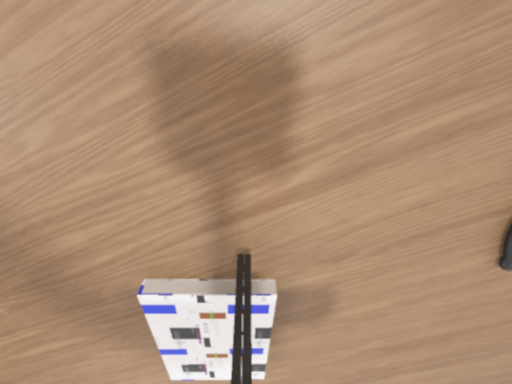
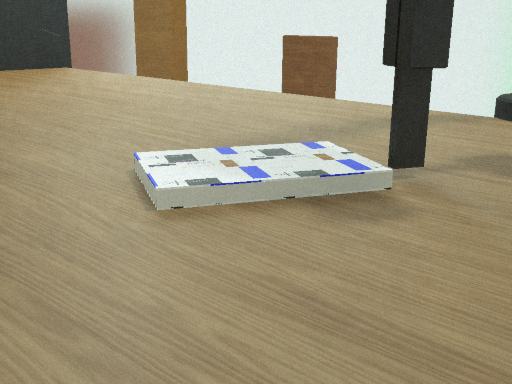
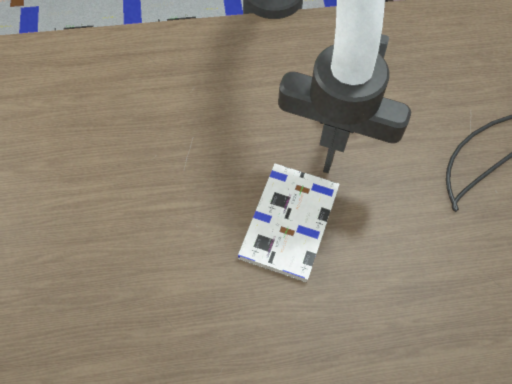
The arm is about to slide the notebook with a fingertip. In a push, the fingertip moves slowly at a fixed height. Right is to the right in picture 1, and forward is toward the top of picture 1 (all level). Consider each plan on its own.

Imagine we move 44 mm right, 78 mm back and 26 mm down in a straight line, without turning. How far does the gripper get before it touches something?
About 15 mm

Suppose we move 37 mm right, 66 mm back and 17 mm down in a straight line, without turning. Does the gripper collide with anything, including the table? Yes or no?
Yes

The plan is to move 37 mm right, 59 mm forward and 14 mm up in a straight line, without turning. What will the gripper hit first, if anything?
Nothing

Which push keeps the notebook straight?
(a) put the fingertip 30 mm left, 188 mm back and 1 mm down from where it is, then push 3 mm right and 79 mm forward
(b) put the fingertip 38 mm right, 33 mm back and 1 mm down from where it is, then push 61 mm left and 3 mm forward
(a)

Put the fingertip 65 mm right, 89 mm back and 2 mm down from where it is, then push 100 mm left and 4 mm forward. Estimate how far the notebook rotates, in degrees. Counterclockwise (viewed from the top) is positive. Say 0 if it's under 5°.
0

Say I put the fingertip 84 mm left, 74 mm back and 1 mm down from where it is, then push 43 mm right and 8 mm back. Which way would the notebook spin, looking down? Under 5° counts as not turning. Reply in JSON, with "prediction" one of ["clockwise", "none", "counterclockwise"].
{"prediction": "none"}
